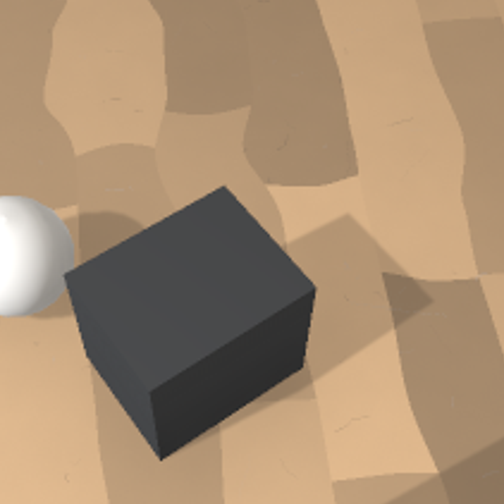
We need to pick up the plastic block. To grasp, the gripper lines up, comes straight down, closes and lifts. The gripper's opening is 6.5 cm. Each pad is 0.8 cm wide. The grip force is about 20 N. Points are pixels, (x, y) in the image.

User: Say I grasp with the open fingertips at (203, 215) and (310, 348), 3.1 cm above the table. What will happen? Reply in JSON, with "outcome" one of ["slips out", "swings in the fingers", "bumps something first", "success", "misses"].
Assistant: {"outcome": "success"}
